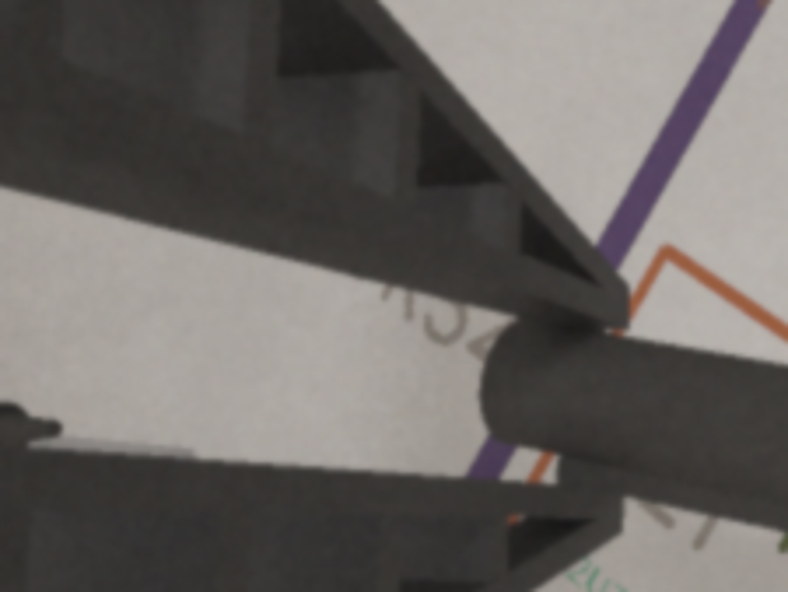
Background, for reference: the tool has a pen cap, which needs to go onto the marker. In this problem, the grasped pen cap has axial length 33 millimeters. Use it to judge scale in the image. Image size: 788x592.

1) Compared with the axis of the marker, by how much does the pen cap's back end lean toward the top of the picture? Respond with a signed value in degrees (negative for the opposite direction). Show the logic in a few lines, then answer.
Leading end at [514, 380]
20 mm back along its center line: [700, 417]
If it were straight, that would be at [696, 374]
The difference has a component of 42.4 px toward the bottom of the picture
At about 11.15 px/mm, that's 42.4 / 11.15 = 3.8 mm
Its back end leans asin(3.8 / 20) = 11° that way, so its leading end points toward the top of the picture
Final answer: -11
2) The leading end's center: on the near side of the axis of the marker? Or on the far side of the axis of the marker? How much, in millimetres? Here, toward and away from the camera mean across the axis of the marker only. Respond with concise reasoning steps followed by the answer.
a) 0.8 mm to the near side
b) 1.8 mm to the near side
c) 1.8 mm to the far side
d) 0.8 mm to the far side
Leading end at [514, 380], marker at [54, 428]
Gap along the axis ≈ 62.2 mm
Pushed straight on, it lands at [68, 395]
Its miss has a component of 14.0 px to the far side
Scale that way ≈ 7.72 px/mm
Offset = 14.0 / 7.72 = 1.8 mm
Final answer: c
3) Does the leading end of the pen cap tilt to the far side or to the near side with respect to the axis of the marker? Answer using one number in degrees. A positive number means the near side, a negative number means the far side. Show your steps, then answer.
If it were straight, the pen cap would be seen about 53° from end-on
It's seen about 57° from end-on
Its back end leans 57 - 53 = 4° to the far side, so its leading end points to the near side
Final answer: 4
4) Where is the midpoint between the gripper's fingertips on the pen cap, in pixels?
[596, 408]
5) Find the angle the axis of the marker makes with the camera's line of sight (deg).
38°
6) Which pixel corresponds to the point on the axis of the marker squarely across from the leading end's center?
[503, 419]
